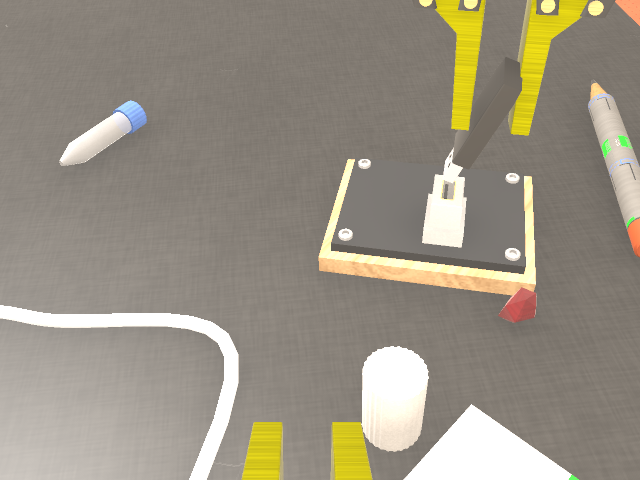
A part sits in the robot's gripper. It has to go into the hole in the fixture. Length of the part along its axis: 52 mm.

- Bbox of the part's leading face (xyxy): [442, 160, 454, 183]
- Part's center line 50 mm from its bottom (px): (510, 77)
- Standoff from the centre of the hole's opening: 9 mm
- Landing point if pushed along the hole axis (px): (446, 189)
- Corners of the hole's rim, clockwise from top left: (443, 180), (455, 181), (453, 199), (441, 198)
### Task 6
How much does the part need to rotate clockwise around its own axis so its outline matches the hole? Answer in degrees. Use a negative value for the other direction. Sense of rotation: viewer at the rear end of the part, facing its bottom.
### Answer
0
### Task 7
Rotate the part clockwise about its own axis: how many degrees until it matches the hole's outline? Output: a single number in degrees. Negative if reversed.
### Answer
0
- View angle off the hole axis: 51°
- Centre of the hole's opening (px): (448, 189)
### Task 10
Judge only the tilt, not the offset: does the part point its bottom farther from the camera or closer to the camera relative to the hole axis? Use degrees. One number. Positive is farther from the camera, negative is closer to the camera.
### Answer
4
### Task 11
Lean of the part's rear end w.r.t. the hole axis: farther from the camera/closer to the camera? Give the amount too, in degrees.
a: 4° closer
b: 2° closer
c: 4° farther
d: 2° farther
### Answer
a
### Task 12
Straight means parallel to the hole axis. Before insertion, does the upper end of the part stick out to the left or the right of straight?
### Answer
right
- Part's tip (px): (448, 172)
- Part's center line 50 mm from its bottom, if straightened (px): (462, 61)
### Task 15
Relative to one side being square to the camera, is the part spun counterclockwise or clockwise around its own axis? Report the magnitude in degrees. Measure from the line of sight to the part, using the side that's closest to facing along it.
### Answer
Counterclockwise, 17°
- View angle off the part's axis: 51°
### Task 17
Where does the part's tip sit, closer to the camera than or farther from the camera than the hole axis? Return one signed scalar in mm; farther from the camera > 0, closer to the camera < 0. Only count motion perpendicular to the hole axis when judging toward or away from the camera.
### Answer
0
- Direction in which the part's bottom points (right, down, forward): [-0.29, 0.59, 0.76]
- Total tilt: 21°
